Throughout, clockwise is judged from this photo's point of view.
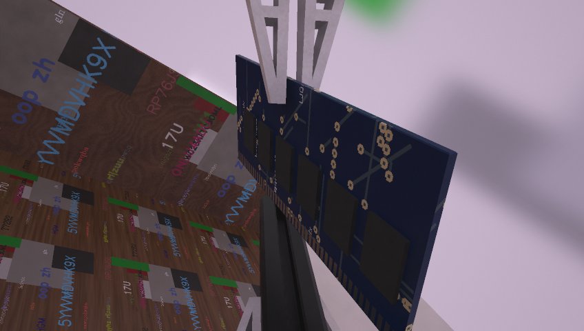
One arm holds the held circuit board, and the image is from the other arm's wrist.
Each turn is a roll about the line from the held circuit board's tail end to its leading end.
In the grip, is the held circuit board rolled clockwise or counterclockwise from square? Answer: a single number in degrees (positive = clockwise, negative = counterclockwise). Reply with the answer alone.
-17
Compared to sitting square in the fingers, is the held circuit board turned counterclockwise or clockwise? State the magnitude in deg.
Counterclockwise, 17°
